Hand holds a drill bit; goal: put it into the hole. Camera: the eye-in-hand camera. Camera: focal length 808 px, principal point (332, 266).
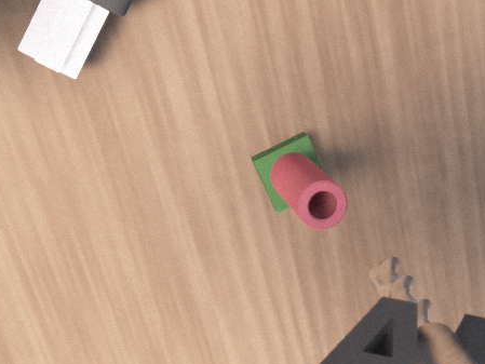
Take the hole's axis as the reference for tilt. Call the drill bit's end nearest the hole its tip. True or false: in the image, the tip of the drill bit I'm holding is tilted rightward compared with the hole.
True

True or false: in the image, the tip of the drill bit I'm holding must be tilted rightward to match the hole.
False

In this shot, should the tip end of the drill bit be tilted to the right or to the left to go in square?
It should be tilted to the left.

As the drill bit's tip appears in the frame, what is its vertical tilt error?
Tip tilted down

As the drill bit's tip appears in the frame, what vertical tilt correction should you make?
Tip tilted up

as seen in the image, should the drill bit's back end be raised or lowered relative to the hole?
it should be lowered.
